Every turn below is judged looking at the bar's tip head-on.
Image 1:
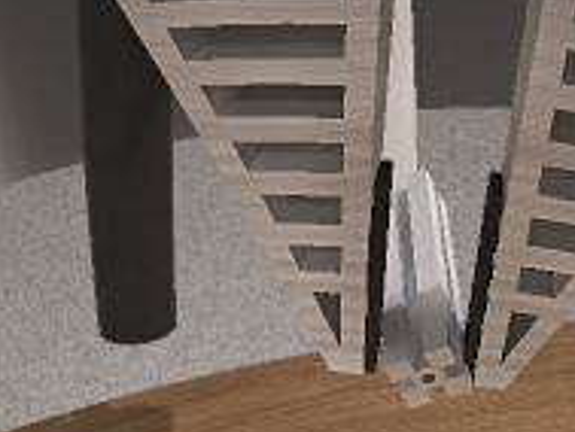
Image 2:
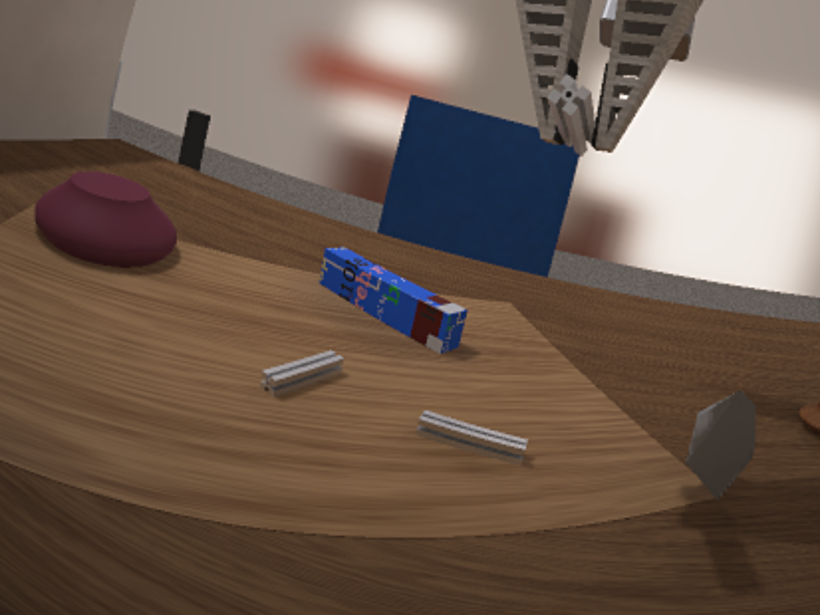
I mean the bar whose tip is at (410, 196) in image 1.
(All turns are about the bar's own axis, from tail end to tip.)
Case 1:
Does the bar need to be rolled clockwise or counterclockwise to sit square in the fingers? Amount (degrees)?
Counterclockwise, 27.2 degrees
